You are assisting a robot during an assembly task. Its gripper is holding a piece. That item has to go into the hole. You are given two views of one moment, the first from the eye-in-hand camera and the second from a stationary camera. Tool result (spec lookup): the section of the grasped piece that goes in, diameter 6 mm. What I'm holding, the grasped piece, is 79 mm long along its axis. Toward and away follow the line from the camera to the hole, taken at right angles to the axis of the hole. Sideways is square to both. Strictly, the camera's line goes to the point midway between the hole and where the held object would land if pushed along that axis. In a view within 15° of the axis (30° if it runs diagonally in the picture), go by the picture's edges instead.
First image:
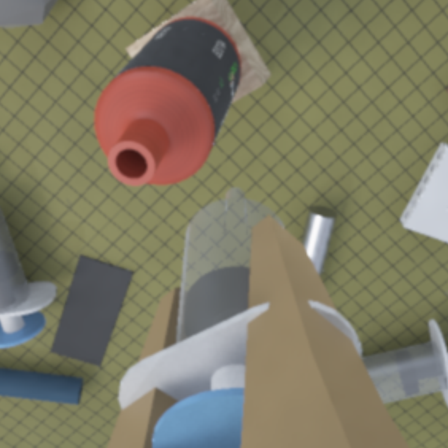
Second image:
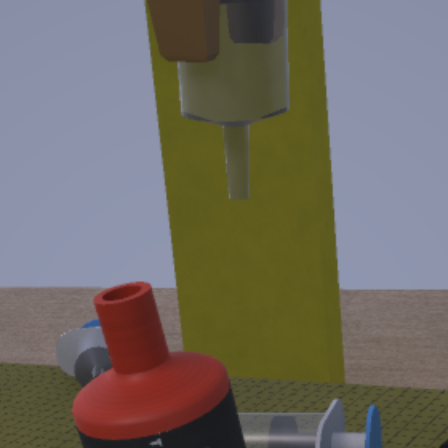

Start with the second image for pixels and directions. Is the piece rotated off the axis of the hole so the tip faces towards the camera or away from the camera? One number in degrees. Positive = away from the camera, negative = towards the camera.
4

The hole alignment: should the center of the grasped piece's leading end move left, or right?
left

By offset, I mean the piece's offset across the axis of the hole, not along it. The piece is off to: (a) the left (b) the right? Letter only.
b

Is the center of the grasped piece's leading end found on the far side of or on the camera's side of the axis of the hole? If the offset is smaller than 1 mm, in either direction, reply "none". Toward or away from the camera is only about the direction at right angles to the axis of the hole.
far side

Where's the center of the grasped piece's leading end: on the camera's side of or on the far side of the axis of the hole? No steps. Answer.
far side

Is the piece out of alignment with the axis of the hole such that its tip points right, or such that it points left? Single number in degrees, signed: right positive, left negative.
-9

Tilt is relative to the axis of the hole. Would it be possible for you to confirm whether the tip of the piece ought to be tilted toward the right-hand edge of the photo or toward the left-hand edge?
It ought to be tilted toward the right-hand edge.
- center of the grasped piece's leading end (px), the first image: (235, 195)
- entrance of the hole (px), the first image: (131, 163)
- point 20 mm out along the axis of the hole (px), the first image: (110, 196)
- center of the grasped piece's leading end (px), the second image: (239, 197)
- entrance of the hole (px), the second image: (122, 292)
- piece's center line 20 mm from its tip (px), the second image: (235, 108)
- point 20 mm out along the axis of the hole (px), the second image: (98, 209)
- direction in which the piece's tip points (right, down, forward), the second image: [0.05, 0.89, 0.45]
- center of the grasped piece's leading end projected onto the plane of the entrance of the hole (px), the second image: (251, 253)
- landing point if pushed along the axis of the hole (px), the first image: (242, 172)
